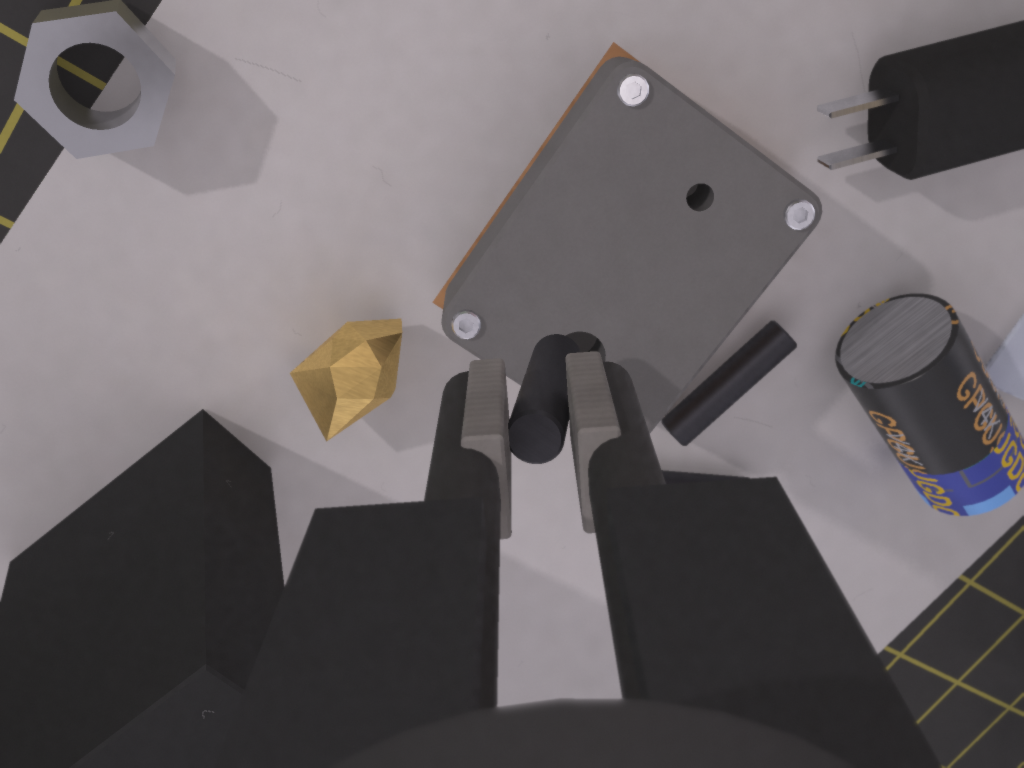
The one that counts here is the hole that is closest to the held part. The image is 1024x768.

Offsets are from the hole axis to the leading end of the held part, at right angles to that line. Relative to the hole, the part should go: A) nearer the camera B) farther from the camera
B
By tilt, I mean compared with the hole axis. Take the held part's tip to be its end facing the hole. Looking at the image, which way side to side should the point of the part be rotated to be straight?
Left
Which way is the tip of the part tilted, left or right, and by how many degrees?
Right, 9 degrees
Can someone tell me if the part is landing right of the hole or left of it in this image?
It's landing left of it.
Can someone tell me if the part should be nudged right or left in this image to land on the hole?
It should be nudged right.
